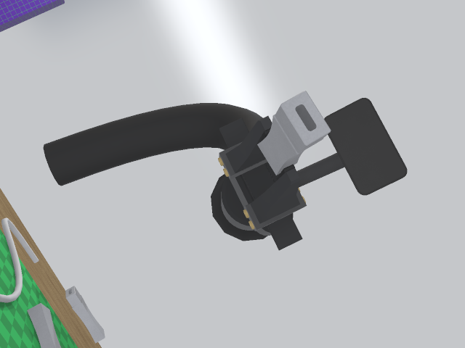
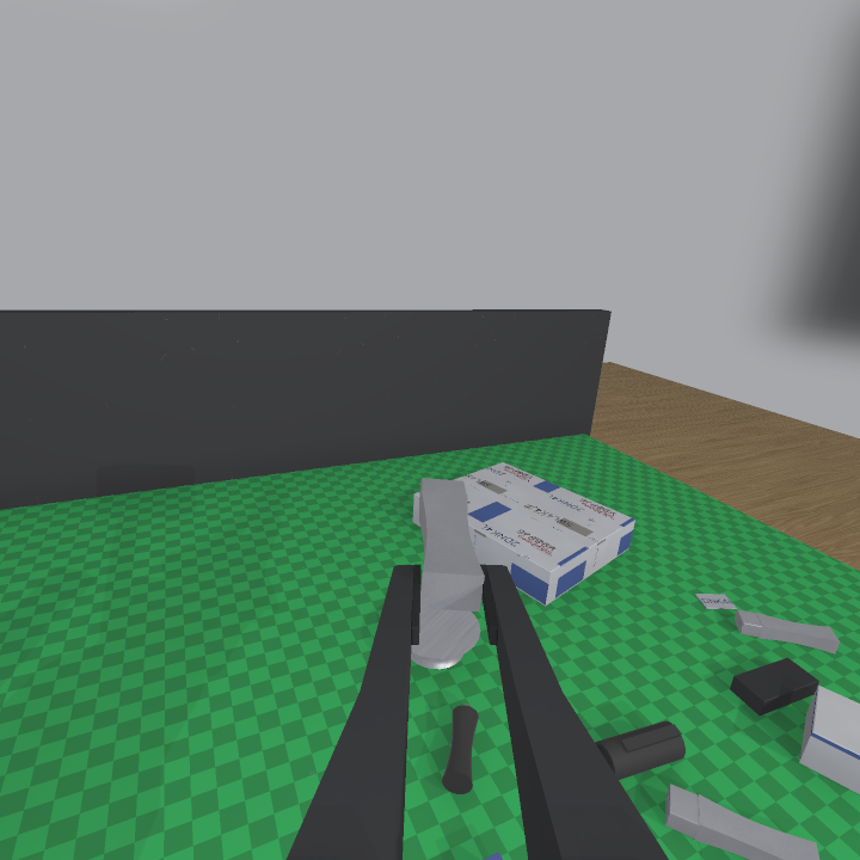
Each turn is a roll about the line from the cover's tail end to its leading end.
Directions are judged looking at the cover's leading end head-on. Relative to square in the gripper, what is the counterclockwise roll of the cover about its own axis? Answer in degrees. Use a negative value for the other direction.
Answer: 5
